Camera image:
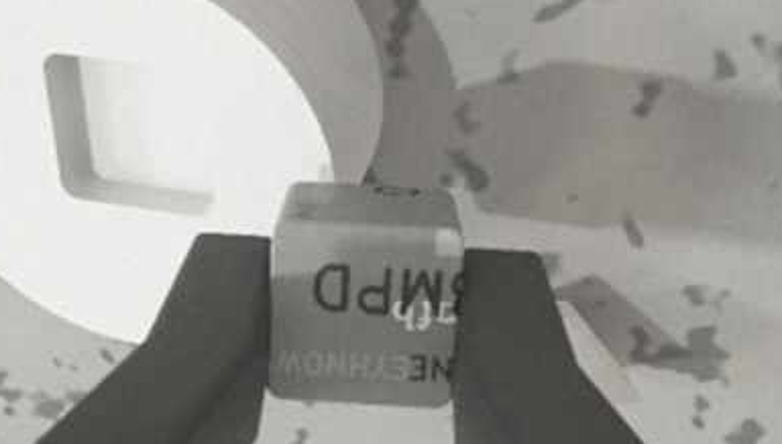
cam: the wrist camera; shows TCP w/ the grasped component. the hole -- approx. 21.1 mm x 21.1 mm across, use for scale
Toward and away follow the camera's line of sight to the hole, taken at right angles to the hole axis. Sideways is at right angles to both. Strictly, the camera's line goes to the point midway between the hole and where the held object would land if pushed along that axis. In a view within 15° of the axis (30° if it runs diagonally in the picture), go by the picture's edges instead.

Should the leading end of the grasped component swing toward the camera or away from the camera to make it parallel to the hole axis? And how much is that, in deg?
24° toward
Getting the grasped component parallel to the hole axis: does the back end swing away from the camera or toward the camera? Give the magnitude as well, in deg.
24° away
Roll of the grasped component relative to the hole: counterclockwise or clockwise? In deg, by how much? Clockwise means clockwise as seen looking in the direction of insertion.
0°
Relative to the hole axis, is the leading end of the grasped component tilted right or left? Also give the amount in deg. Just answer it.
1° left
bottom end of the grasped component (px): [366, 266]
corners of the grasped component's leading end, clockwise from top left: [286, 179], [456, 189], [443, 350], [280, 340]
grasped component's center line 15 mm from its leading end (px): [364, 302]
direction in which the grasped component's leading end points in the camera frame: [0.02, -0.29, 0.96]
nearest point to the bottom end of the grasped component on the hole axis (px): [103, 173]
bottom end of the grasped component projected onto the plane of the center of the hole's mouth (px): [383, 226]
